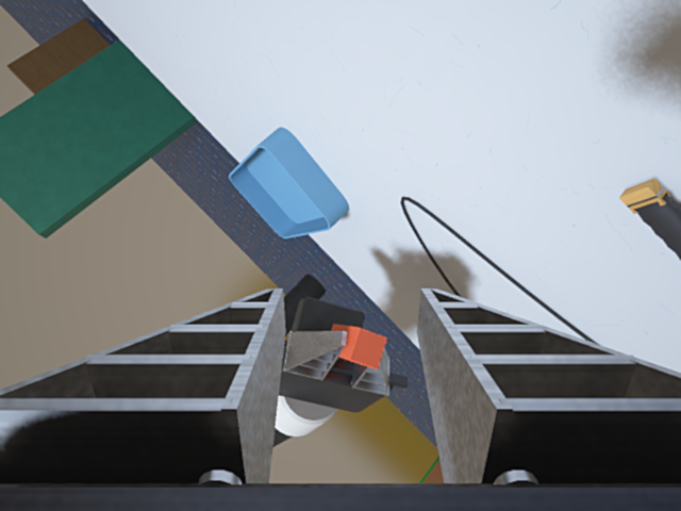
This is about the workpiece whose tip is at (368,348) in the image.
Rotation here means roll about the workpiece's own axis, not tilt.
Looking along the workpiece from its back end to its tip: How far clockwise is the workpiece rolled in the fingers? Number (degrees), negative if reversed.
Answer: -4
